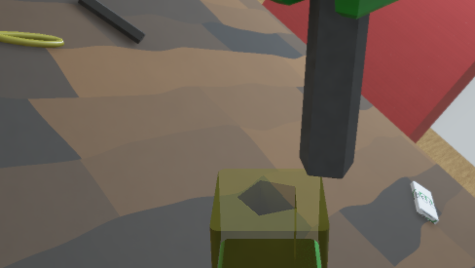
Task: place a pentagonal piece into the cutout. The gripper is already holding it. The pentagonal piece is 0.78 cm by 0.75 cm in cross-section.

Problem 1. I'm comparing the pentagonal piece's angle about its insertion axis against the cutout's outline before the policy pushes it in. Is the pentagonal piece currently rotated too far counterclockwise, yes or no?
No.
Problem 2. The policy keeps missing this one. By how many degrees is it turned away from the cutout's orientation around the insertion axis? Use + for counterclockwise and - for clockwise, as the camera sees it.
-25.5°
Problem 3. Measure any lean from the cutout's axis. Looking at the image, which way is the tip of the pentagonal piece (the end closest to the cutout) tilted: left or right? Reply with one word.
left
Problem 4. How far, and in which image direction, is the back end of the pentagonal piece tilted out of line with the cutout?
2.3° to the right
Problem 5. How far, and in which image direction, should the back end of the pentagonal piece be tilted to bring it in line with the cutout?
2.3° to the left
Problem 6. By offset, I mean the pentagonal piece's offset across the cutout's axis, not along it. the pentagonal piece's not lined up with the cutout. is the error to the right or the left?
to the right
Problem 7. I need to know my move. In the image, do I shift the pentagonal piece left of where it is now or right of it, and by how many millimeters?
Left of it, 8 mm
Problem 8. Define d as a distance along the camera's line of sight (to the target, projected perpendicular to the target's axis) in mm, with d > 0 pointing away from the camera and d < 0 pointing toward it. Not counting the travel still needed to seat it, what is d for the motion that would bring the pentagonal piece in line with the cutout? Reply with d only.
1
